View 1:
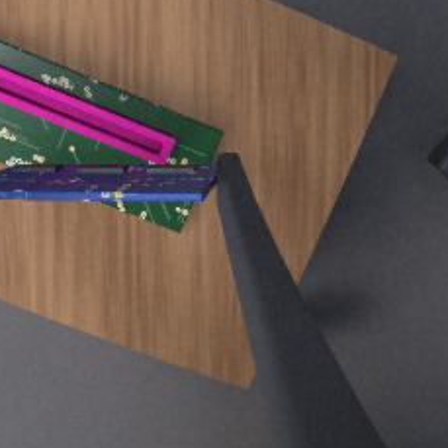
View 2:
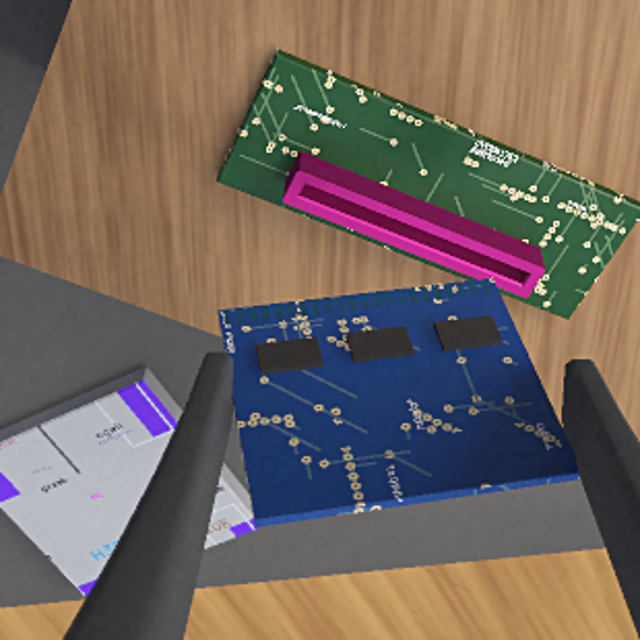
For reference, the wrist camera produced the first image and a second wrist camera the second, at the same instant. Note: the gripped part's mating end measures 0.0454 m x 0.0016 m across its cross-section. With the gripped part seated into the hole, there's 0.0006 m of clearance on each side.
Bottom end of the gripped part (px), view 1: [120, 167]
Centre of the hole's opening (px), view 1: [74, 114]
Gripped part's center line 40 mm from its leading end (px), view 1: [71, 194]
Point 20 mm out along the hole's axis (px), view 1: [70, 126]
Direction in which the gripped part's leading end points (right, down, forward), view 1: [0.16, -0.04, 0.99]
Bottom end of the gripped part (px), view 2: [357, 296]
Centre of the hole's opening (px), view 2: [416, 236]
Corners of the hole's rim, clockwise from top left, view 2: [305, 185], [529, 274], [522, 285], [299, 196]
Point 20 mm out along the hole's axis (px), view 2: [420, 300]
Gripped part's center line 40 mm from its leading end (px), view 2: [418, 488]
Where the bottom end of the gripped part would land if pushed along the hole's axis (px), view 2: [358, 199]
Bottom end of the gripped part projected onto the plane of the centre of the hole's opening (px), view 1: [119, 144]

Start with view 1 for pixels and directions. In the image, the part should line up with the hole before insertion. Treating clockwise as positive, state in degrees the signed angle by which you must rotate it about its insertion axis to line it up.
+24°

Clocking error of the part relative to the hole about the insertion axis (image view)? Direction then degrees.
CCW 24 deg

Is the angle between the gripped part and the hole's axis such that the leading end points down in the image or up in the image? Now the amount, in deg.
Down, 5 degrees

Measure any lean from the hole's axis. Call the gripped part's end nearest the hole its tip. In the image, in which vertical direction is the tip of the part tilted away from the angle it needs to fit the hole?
Down

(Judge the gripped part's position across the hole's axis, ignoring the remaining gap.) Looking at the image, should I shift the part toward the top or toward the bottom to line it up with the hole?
Shift it toward the top of the image.

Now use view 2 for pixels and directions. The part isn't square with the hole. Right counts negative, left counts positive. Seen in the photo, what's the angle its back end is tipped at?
-12°

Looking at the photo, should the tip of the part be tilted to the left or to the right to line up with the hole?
To the right.

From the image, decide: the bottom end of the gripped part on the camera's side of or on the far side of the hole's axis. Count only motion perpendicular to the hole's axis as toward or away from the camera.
Camera's side

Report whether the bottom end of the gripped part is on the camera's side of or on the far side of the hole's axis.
Camera's side
